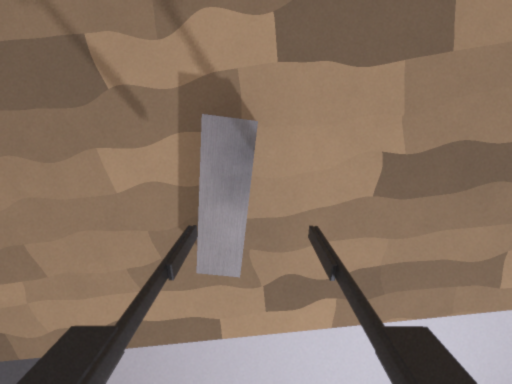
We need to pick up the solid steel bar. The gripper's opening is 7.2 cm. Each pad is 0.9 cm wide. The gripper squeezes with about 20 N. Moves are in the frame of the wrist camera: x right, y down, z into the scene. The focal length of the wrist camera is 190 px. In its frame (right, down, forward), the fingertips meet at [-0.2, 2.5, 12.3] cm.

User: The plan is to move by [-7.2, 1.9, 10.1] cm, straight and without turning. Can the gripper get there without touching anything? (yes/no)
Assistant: no
